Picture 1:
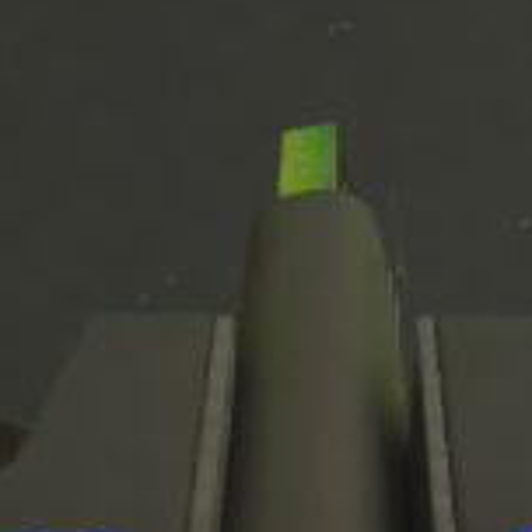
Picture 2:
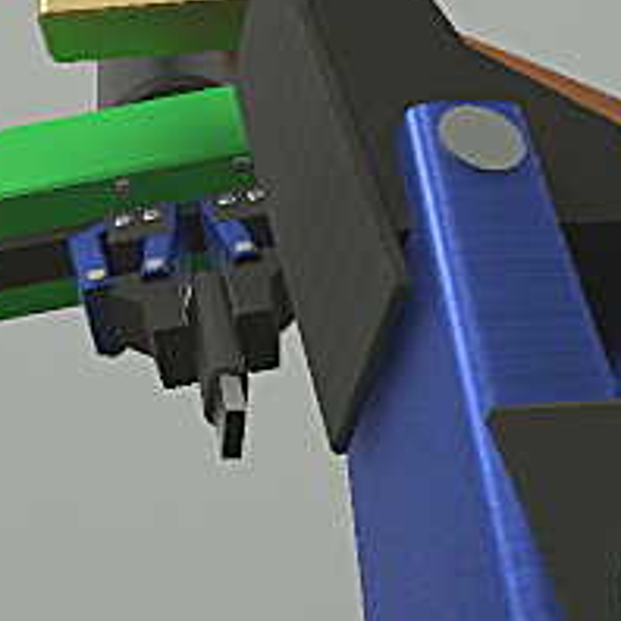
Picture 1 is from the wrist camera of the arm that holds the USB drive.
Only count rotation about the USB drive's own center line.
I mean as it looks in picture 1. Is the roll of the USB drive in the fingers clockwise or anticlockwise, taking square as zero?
anticlockwise
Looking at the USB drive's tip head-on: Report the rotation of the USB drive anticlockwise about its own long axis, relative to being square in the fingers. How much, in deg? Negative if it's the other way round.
-15
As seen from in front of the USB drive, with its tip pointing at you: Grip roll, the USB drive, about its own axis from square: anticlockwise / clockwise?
clockwise
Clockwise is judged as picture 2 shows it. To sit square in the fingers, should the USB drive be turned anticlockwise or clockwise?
anticlockwise
